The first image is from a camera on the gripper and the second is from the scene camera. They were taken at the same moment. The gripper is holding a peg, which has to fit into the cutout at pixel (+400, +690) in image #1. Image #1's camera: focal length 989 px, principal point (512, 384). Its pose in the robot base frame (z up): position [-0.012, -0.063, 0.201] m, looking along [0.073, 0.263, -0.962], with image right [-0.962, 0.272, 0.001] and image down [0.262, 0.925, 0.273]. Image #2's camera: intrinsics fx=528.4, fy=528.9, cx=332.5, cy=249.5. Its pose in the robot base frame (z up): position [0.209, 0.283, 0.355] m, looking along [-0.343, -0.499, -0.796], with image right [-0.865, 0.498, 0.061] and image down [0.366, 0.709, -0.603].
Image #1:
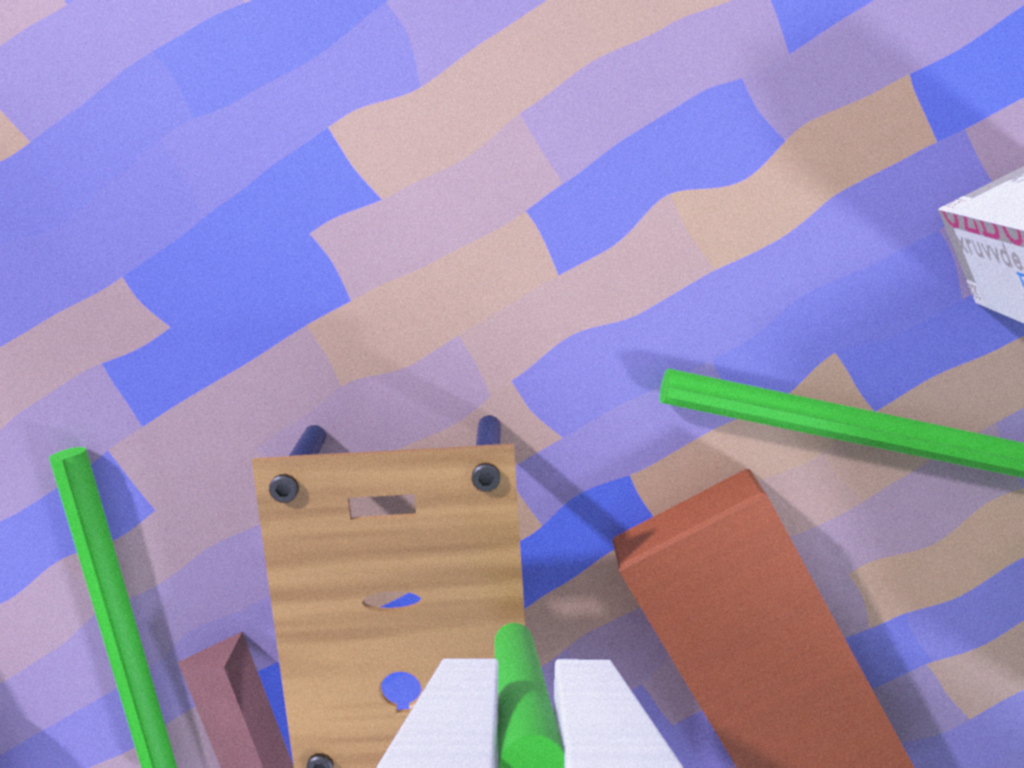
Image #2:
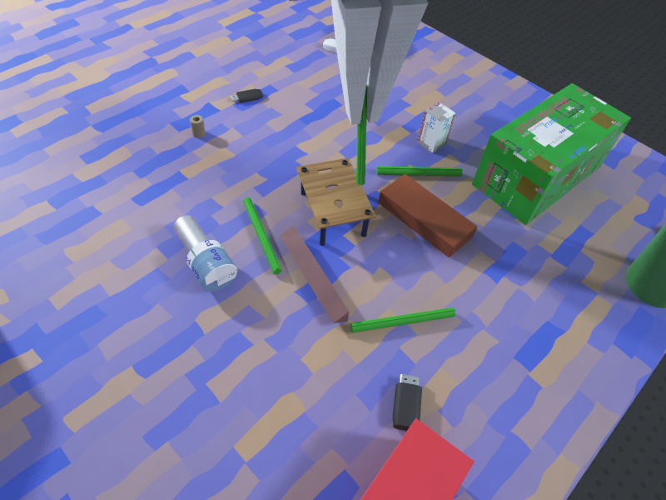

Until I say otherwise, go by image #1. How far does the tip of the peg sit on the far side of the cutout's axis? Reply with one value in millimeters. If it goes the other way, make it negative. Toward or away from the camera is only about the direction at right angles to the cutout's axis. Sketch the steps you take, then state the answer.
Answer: Image #1: tip at (513, 642), cutout at (400, 690)
Image #2: tip at (360, 182), cutout at (338, 203)
Let g be the gap along the axis, d the offset away from image #1's camera, and s the offset to the right in image #1
s ≈ 20.8 mm
In image #1 it looks -11.9 mm out along the axis: 0.55 g + 0.83 d - 0.08 s = -11.9
In image #2 it looks 18.8 mm out along the axis: 0.67 g - 0.72 d + 0.17 s = 18.8
Solving: g = 5.6 mm, d = -16.0 mm
Answer: -16.0
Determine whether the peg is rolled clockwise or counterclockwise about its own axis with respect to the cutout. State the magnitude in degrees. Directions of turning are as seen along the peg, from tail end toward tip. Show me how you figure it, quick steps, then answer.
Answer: Across its tip, its midline runs from (494, 642) to (533, 642)
Matched to the cutout, that would run from (494, 644) to (533, 641)
So it's rolled about 4° clockwise
Answer: clockwise, 4°
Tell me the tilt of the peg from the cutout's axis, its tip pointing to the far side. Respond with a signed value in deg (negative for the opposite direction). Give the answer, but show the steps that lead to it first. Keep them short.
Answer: If it were straight, the peg would be seen about 31° from end-on
It's seen about 9° from end-on
Its tail end leans 31 - 9 = 22° to the near side, so its tip points to the far side
Answer: +22
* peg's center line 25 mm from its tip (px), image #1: (517, 668)
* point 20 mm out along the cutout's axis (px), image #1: (388, 754)
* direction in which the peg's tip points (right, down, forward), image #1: [-0.02, 0.09, 1.00]
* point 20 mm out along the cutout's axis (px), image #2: (340, 186)
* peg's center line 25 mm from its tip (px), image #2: (361, 155)
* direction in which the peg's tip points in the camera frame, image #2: [0.01, 0.85, 0.53]
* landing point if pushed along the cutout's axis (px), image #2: (360, 187)
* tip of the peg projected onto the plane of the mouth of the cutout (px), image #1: (513, 627)
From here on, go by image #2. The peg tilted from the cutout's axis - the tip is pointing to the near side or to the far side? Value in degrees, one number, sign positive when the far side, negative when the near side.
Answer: -20
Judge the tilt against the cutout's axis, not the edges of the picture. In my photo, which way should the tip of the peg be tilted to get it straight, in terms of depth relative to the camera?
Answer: Away from the camera
